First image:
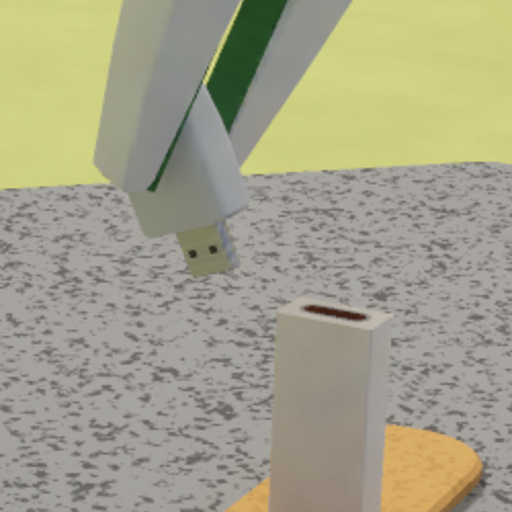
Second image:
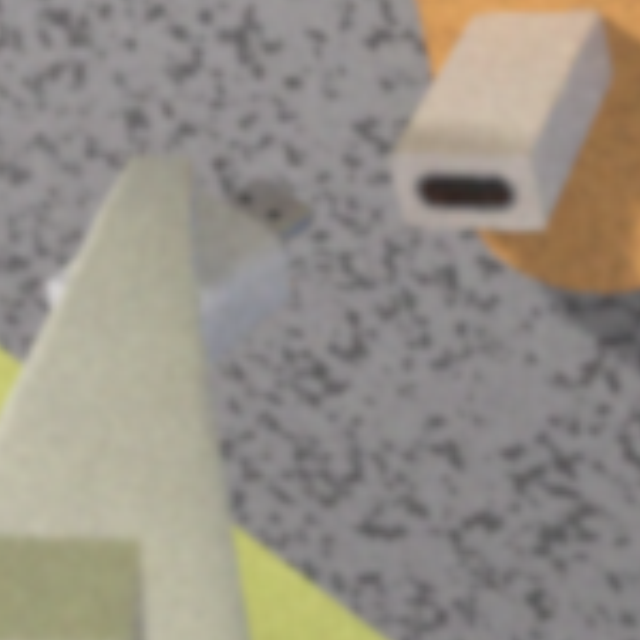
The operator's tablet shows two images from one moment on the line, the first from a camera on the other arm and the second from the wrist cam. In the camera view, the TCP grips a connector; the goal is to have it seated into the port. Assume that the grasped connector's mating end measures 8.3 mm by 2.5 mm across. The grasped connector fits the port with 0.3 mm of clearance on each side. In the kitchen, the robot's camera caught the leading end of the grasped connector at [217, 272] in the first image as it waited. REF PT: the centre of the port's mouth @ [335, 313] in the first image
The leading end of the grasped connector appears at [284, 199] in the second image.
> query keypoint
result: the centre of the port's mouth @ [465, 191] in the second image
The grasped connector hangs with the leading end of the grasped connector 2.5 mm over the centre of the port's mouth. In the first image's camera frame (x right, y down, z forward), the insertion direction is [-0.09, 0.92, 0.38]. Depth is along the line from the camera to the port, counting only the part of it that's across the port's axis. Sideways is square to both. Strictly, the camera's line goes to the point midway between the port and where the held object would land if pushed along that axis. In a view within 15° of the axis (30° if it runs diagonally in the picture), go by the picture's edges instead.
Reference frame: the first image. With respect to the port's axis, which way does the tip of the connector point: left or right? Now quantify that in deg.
right, 22°
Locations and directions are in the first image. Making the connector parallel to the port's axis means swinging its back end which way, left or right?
right
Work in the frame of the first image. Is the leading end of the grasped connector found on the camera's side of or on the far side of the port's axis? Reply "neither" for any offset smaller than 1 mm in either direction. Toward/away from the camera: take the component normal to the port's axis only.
far side
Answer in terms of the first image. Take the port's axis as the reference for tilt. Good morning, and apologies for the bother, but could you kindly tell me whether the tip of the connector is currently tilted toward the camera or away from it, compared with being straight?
Toward
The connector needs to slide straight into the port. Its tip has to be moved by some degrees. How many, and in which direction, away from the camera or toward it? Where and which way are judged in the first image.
8 degrees, away from the camera.
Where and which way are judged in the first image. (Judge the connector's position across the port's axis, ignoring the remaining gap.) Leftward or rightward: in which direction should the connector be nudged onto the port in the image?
Rightward
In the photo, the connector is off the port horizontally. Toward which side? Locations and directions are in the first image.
The left side
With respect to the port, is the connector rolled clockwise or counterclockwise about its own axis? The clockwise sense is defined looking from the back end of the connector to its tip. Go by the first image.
clockwise
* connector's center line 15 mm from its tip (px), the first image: [177, 165]
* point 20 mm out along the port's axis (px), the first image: [343, 165]
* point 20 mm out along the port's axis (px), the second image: [400, 315]
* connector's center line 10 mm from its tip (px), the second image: [212, 254]
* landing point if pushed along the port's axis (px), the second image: [293, 185]
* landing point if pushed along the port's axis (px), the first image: [216, 290]
